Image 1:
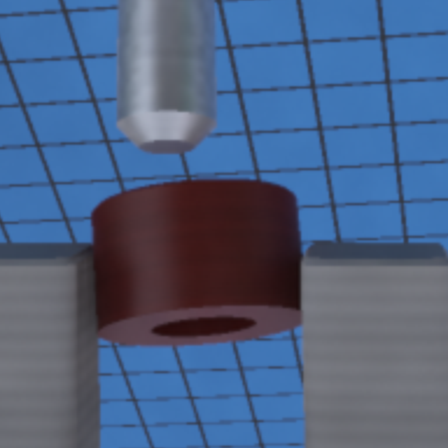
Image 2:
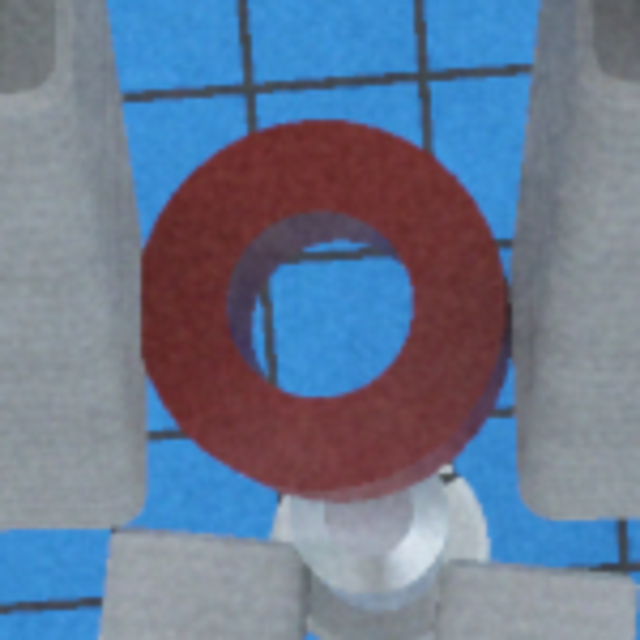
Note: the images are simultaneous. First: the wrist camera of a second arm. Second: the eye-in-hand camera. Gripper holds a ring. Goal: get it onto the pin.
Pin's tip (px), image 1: (167, 147)
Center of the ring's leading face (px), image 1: (193, 204)
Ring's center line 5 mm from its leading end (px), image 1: (198, 267)
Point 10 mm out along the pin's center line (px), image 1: (167, 280)
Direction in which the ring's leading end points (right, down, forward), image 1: [-0.07, -0.89, 0.44]
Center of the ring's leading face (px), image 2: (339, 328)
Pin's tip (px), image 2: (368, 512)
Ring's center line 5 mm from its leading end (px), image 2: (329, 316)
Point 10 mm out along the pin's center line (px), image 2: (364, 499)
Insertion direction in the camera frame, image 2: [0.02, 0.06, 1.00]
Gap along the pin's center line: 2.4 mm
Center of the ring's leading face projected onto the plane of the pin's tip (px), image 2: (340, 334)
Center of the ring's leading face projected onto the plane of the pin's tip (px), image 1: (193, 174)
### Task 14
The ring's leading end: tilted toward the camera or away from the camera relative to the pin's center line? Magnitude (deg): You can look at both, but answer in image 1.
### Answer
0 degrees
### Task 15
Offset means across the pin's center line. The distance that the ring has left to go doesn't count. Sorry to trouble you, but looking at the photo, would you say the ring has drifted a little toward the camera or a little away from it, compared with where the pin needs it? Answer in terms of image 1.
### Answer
away
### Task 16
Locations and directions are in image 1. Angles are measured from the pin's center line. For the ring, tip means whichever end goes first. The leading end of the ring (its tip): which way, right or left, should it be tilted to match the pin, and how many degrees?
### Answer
Right, 4°
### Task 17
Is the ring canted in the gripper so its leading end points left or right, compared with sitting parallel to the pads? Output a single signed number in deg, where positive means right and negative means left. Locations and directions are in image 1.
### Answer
-5
